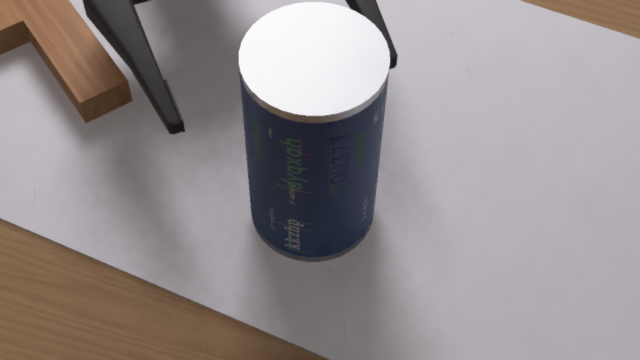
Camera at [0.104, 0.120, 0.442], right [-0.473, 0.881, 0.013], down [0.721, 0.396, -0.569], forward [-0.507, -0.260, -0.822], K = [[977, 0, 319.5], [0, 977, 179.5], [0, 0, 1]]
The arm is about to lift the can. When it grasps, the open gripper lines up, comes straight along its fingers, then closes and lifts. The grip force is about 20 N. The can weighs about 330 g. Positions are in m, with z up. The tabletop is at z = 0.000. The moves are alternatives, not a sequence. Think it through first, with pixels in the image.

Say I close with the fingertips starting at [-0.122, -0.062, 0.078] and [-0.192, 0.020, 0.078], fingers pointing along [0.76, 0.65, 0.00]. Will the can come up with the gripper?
Open fingertips: [195, 120] and [416, 85]
Their height above the table: 0.078 m
Way in: clear.
The fingers overlap it by 0.023 m from their tips.
Width at the pads: 0.061 m
Once gripped, the pads press on it about 20° from head-on.
Weight: about 330 g
Center of mass: [313, 140]
The pads can hold that.
Answer: Yes.

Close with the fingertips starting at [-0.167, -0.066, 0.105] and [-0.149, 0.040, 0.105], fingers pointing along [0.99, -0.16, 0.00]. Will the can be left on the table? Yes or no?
Open fingertips: [234, 15] and [423, 127]
Their height above the table: 0.105 m
Way in: clear.
The fingers overlap it by 0.024 m from their tips.
Width at the pads: 0.062 m
Once gripped, the pads press on it about 20° from head-on.
Weight: about 330 g
Center of mass: [313, 140]
The pads can hold that.
Answer: No
